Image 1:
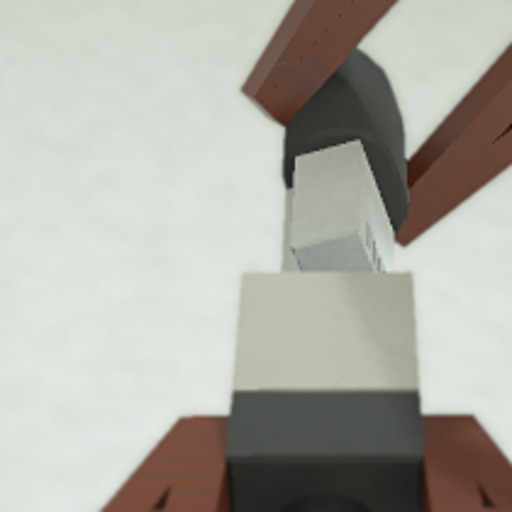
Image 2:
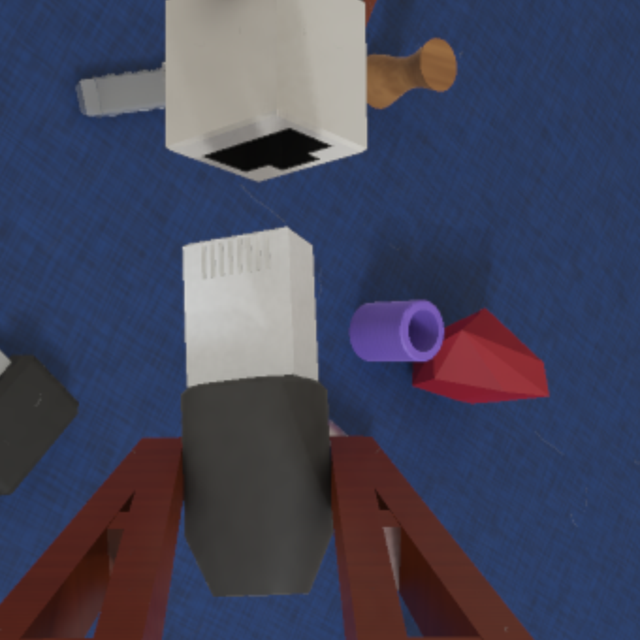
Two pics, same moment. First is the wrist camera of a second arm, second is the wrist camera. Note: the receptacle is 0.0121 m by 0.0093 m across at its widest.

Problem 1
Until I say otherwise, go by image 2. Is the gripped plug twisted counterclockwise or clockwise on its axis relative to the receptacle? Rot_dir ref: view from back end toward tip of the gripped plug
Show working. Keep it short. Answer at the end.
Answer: Across its tip, its midline runs from [197, 252] to [300, 234]
Matched to the receptacle, that would run from [207, 256] to [291, 230]
So it's rolled about 17° clockwise
Answer: Clockwise
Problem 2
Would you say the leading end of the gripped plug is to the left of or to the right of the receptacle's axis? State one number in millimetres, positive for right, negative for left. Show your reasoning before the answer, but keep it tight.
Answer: Tip at [248, 244], receptacle at [266, 151]
Gap along the axis ≈ 9.8 mm
Pushed straight in, it lands at [247, 150]
Its miss has a component of 19.0 px left
Scale that way ≈ 9.68 px/mm
Offset = 19.0 / 9.68 = 2.0 mm
Answer: -2.0
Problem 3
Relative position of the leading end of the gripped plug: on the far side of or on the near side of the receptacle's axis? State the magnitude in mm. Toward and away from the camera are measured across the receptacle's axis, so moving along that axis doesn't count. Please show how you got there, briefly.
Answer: Image 2: tip at [248, 244], receptacle at [266, 151]
Image 1: tip at [345, 287], receptacle at [328, 340]
Let g be the gap along the axis, d the offset away from image 2's camera, and s the offset to the right in image 2
s ≈ -2.0 mm
In image 2 it looks 9.2 mm out along the axis: 0.94 g + 0.33 d = 9.2
In image 1 it looks 4.9 mm out along the axis: 0.6 g - 0.54 d + 0.59 s = 4.9
Solving: g = 9.9 mm, d = -0.3 mm
Answer: Near side, 0.3 mm
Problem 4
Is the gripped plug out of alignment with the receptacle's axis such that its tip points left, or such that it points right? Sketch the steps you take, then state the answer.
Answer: Tip at [248, 244]
30 mm back along its center line: [258, 536]
If it were straight, that would be at [249, 537]
The difference has a component of 9.6 px right
At about 10.0 px/mm, that's 9.6 / 10.0 = 1.0 mm
Its back end leans asin(1.0 / 30) = 2° that way, so its tip points left
Answer: Left
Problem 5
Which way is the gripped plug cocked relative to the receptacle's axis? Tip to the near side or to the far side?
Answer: Far side
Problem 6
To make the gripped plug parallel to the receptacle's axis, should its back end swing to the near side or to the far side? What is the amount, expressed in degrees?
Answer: Far side, 2°
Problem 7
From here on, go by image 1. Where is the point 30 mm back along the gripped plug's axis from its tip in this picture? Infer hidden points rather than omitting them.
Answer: [346, 113]
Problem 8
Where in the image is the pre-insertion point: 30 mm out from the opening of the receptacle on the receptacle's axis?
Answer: [330, 162]
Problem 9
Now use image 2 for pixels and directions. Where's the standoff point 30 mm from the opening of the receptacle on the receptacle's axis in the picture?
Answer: [268, 440]
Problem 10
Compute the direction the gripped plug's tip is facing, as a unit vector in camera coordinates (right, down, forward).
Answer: [-0.04, -0.99, 0.12]
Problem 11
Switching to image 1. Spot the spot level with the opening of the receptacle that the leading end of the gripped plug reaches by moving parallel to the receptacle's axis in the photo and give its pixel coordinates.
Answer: [345, 352]
